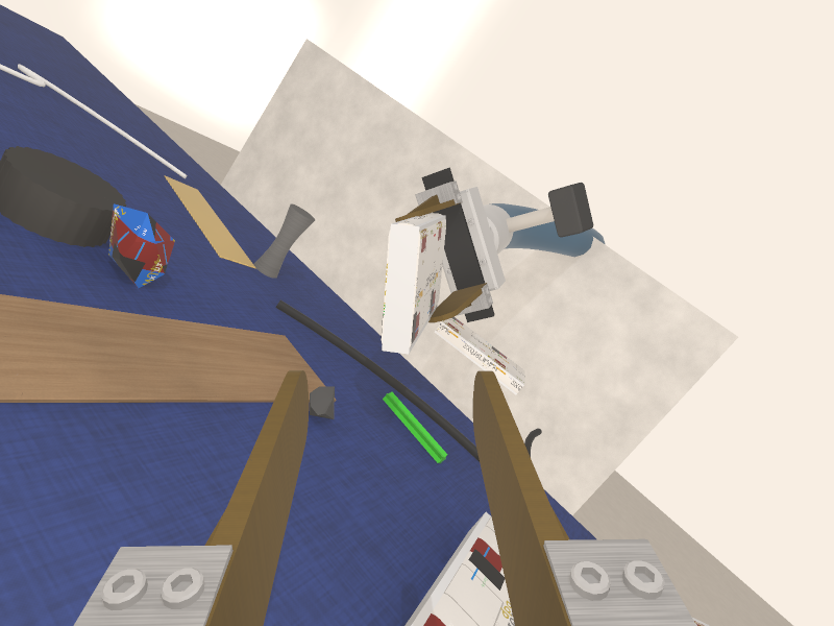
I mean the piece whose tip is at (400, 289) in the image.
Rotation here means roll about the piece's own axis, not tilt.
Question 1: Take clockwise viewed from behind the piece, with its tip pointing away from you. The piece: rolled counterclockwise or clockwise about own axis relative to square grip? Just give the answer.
counterclockwise

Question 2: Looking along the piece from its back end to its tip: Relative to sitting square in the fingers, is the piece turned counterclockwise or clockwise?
counterclockwise

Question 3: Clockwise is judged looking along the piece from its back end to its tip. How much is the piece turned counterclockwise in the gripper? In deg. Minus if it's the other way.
23
